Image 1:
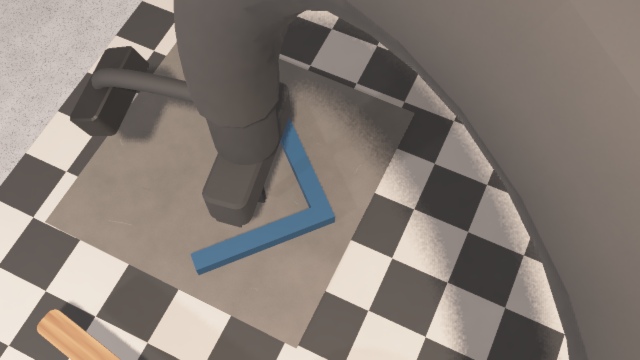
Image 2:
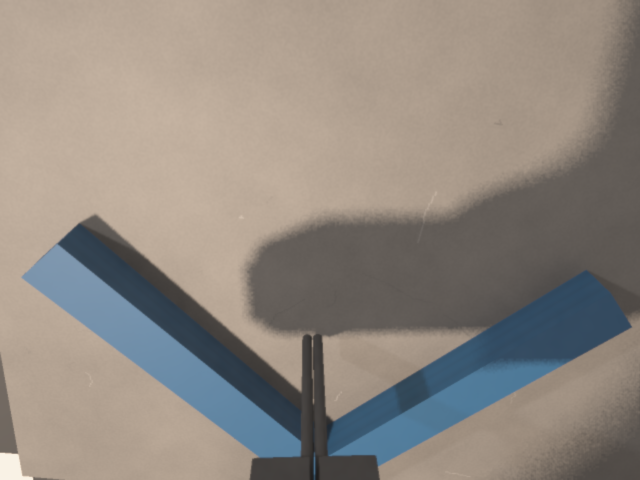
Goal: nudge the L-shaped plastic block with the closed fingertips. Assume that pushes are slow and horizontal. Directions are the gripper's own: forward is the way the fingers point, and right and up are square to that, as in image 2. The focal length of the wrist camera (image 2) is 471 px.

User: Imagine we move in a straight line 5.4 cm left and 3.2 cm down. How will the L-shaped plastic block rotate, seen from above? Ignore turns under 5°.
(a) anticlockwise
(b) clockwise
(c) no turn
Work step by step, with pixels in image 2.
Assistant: The push goes from (312, 345) to (162, 418).
In image 2, it goes mostly left.
The center of mass is at (327, 381).
The push's line passes above the center of mass.
Pushing left, above the center of mass, turns it counterclockwise.
Answer: a

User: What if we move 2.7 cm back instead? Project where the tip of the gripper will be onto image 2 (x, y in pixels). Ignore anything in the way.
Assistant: (313, 407)
